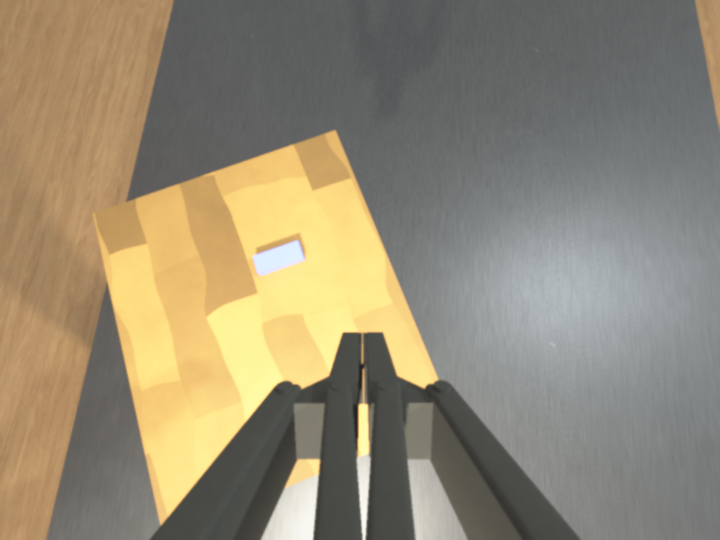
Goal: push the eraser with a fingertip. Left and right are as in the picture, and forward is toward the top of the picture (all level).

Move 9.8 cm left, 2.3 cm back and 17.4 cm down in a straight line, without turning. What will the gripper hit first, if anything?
Nothing
